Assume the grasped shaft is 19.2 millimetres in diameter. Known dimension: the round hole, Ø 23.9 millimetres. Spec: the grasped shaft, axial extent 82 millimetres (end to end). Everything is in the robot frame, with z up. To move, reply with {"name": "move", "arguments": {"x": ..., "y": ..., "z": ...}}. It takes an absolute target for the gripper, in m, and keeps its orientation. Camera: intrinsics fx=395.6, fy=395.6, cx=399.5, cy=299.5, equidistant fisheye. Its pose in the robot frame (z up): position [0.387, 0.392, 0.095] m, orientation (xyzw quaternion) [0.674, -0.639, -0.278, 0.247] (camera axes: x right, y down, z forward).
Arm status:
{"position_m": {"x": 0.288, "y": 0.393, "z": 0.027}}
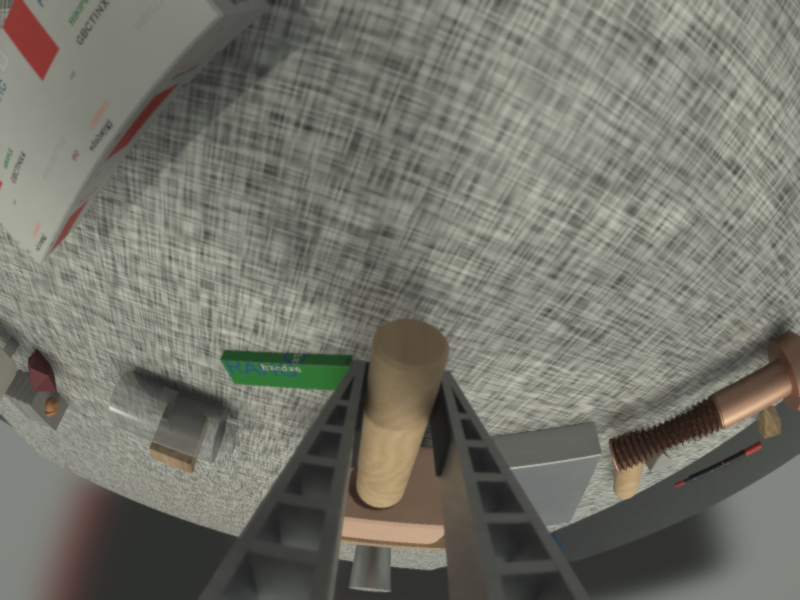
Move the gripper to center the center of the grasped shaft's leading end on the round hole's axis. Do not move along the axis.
{"name": "move", "arguments": {"x": 0.288, "y": 0.394, "z": 0.022}}
